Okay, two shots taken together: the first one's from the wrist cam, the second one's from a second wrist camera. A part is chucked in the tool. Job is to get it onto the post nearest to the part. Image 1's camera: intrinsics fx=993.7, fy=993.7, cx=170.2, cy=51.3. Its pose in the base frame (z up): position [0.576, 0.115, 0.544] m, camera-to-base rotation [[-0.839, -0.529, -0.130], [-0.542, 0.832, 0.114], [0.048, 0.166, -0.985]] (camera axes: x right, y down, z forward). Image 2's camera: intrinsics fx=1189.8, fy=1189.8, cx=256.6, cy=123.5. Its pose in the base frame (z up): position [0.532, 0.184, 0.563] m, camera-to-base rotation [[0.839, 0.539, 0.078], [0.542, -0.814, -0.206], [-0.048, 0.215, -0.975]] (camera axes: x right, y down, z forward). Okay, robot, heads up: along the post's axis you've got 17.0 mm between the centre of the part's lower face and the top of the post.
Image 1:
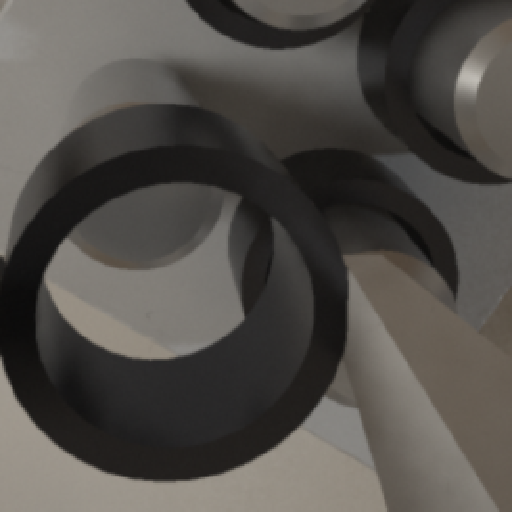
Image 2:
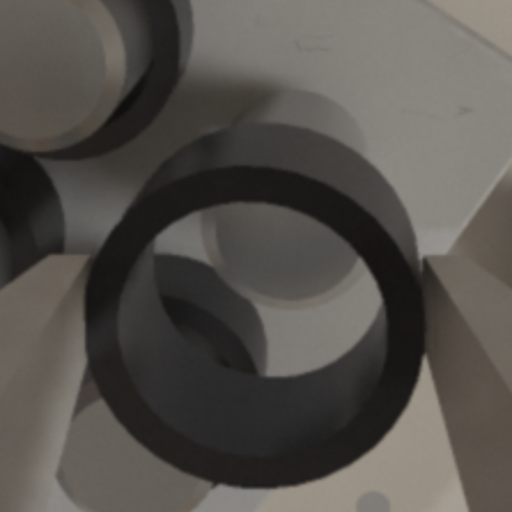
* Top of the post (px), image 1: (138, 192)
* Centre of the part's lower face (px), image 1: (158, 248)
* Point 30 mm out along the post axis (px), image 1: (143, 288)
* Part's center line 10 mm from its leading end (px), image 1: (168, 284)
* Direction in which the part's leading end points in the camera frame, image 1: [-0.10, -0.16, 0.98]
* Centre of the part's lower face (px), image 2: (268, 268)
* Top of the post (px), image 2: (290, 229)
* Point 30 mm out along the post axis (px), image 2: (283, 323)
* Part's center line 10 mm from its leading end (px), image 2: (259, 302)
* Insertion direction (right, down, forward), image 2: [0.05, -0.22, 0.98]
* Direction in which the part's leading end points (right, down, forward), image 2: [0.10, -0.22, 0.97]
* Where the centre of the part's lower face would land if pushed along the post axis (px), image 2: (274, 221)
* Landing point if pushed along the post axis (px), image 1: (154, 199)
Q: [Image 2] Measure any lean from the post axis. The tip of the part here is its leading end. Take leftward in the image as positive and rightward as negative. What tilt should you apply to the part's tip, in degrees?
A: 3°
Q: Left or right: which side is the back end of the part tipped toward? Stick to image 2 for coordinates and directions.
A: Left
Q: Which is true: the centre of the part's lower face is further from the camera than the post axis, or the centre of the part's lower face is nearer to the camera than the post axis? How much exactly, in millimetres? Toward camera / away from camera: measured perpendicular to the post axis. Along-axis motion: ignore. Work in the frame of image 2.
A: 0.9 mm nearer
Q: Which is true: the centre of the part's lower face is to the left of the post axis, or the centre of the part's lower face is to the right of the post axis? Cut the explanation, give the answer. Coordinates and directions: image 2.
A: Left
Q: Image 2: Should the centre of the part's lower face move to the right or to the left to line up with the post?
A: Right
